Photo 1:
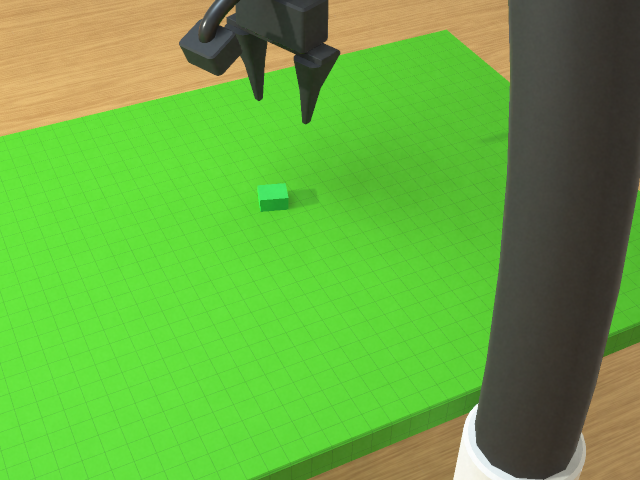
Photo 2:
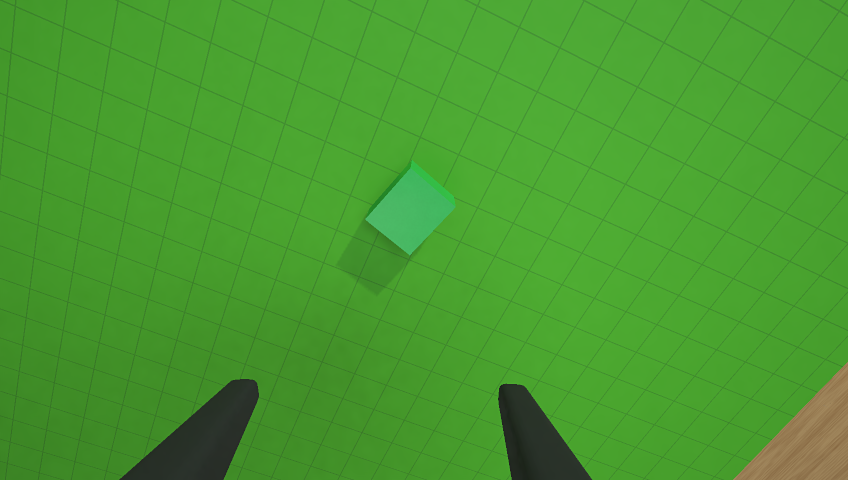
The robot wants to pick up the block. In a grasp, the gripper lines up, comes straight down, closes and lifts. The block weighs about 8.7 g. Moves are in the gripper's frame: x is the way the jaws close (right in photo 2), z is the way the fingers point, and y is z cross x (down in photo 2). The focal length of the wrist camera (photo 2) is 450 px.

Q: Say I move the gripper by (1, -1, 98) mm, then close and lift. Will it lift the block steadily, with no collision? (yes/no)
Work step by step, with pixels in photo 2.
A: Open fingertips: (342, 230) and (468, 232)
Their height above the table: 7 mm
Way in: clear.
The fingers overlap it by 8 mm from their tips.
They meet a corner or a slope.
That's too steep for friction to hold.
Answer: no
